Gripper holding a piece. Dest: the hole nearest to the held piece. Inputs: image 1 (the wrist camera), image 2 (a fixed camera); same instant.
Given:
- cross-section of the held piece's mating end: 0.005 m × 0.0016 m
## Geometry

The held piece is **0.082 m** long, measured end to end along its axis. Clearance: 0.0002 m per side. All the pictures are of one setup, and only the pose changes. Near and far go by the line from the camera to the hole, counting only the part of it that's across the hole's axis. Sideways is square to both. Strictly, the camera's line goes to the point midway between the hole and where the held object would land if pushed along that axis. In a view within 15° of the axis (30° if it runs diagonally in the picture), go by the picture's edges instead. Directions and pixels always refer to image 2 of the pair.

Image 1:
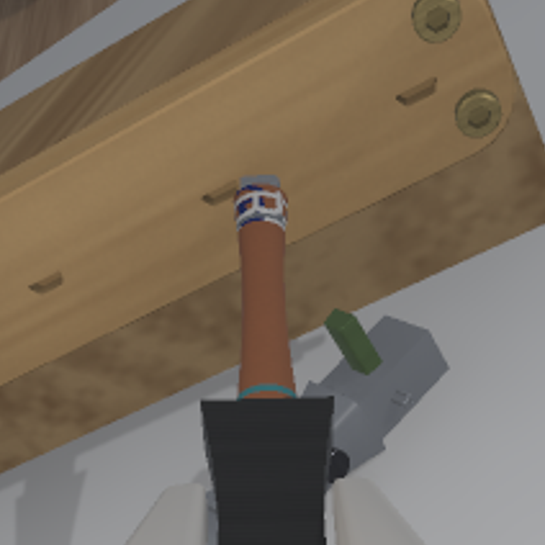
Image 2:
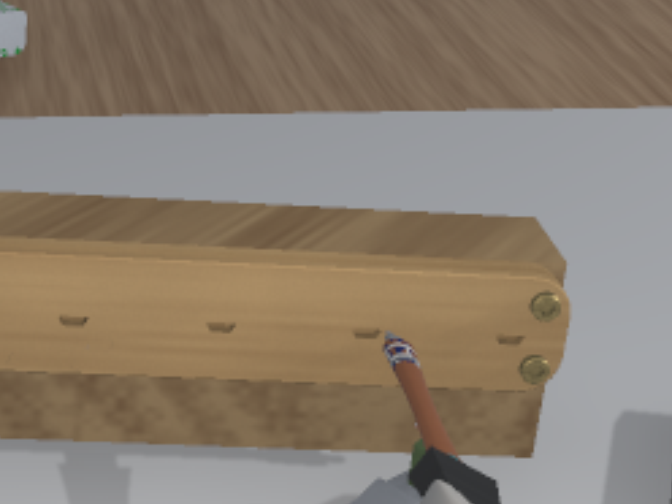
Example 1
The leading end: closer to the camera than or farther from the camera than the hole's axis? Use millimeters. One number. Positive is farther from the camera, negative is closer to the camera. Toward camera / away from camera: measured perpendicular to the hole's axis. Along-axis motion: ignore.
3

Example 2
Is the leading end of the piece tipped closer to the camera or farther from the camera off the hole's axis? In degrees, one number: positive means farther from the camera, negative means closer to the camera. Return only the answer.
0

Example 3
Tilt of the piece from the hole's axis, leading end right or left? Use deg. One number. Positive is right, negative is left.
1

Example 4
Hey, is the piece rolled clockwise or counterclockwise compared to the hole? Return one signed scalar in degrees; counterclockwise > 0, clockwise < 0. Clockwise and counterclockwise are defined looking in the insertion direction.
-27
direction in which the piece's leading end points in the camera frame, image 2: [-0.06, -0.32, 0.94]

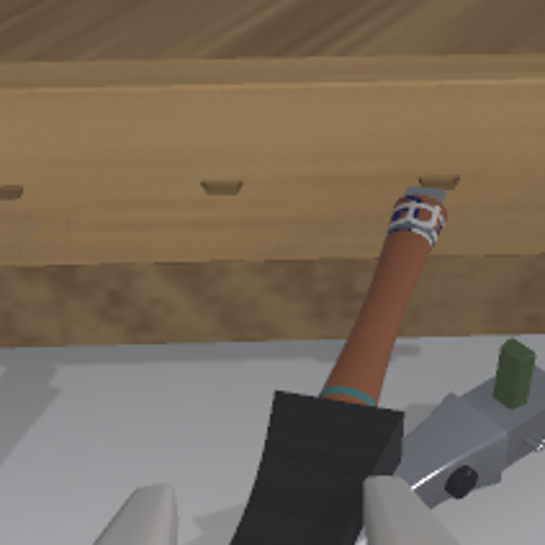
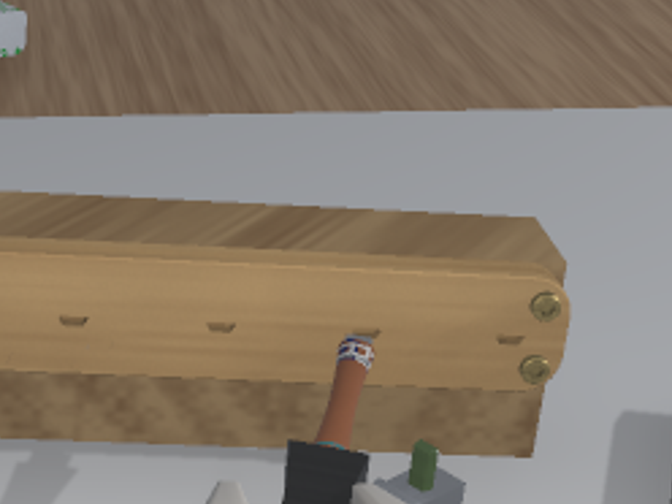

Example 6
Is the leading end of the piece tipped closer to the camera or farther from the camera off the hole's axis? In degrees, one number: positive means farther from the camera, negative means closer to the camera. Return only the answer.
9

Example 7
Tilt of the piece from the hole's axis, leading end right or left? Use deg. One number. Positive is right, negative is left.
15

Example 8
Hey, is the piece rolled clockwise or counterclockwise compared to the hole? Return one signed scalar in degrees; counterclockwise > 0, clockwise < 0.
1
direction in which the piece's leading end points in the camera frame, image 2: [0.24, -0.27, 0.93]
